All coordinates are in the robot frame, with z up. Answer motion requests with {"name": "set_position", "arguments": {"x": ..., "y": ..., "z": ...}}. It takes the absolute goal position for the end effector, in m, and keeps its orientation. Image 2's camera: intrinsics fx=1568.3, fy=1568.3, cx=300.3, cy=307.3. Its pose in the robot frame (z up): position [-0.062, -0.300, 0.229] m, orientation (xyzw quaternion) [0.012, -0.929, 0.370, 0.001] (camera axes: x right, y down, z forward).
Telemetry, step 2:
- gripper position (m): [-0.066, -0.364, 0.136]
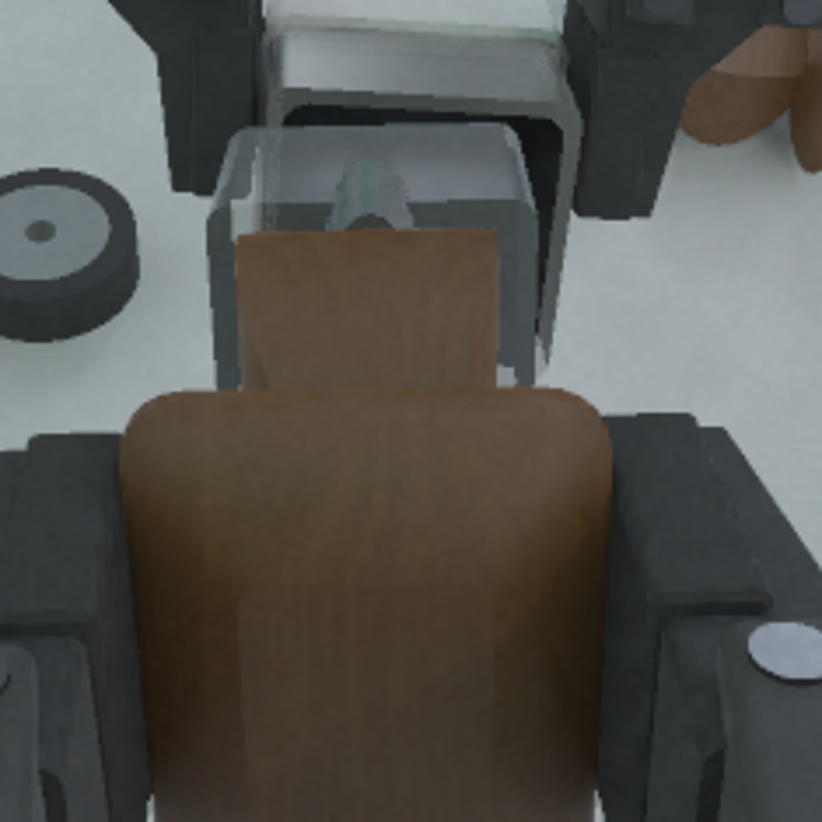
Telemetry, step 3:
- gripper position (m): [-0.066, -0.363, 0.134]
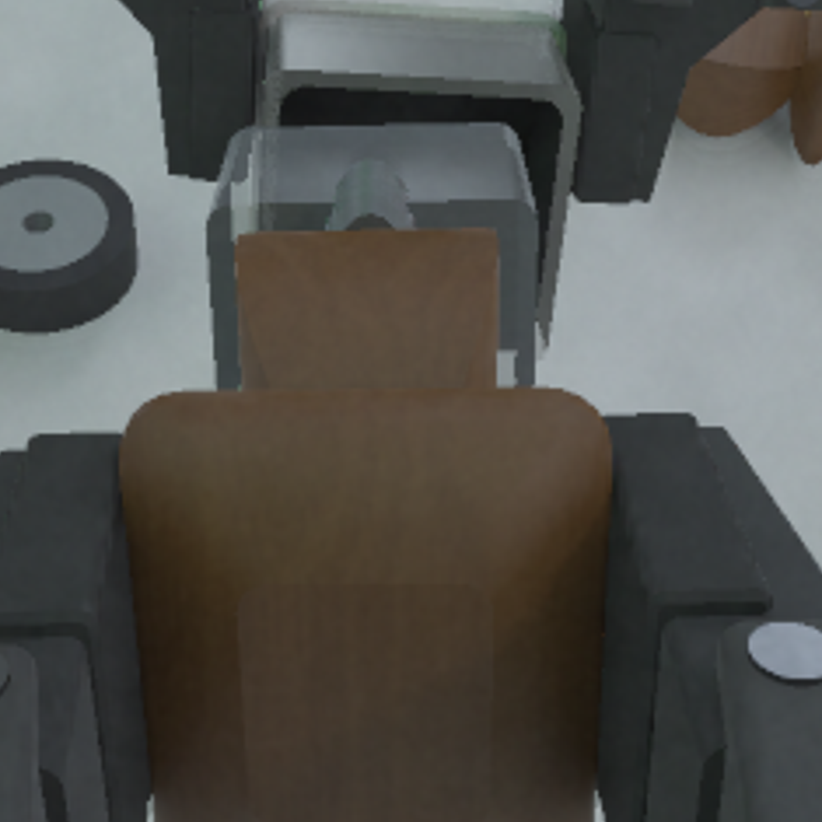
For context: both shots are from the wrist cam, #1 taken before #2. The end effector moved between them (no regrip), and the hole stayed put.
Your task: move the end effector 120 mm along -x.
{"name": "set_position", "arguments": {"x": -0.186, "y": -0.363, "z": 0.134}}

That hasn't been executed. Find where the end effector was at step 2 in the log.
[-0.066, -0.364, 0.136]
